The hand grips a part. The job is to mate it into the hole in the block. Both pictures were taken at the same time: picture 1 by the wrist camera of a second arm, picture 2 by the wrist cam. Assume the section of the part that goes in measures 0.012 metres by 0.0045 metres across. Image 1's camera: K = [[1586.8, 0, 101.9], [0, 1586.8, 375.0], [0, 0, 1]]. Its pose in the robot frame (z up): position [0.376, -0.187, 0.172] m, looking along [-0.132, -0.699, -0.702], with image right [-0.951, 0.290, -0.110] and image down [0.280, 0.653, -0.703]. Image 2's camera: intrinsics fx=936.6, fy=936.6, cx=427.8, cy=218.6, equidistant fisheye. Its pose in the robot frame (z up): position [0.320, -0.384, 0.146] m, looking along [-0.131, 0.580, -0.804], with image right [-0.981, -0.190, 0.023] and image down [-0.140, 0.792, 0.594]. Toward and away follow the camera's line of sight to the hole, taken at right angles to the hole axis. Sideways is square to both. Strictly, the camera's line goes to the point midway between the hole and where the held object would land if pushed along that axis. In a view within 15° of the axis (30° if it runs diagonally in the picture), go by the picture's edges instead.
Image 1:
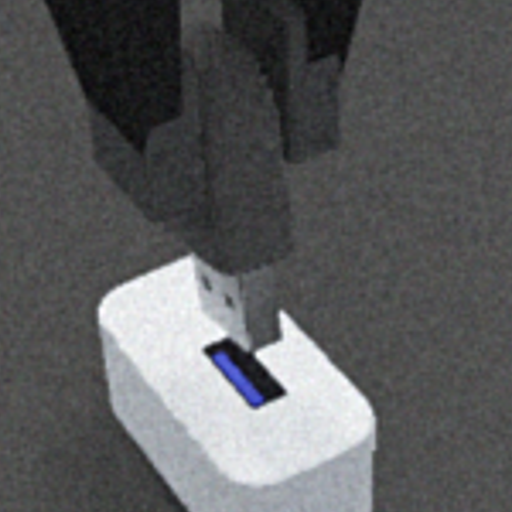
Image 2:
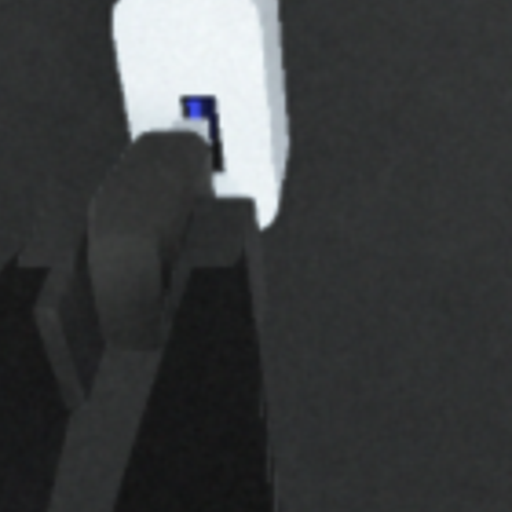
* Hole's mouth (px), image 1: [243, 370]
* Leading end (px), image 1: [241, 326]
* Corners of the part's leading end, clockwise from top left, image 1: [200, 313], [233, 299], [285, 341], [251, 356]
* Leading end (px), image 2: [195, 162]
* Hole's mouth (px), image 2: [203, 135]
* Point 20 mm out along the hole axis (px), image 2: [174, 222]
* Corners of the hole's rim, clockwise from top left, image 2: [178, 95], [216, 94], [226, 173], [190, 173]
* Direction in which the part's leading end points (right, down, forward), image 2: [-0.04, -0.42, 0.91]
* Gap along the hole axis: 7.0 mm
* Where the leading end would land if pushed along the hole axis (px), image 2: [204, 134]
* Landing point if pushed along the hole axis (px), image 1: [244, 369]

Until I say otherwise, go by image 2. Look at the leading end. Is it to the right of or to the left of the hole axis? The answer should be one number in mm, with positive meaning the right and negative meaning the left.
0.1

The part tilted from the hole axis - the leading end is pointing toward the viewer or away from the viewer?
Away

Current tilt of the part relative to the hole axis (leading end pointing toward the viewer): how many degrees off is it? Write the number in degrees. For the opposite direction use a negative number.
-11

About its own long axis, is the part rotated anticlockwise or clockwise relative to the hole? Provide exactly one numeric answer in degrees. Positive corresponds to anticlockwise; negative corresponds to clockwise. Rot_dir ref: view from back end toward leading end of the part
0

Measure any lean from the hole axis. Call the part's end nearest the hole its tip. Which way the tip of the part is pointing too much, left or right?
It points too much to the right.

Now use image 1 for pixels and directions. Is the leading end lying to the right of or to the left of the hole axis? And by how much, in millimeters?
0.1 mm right
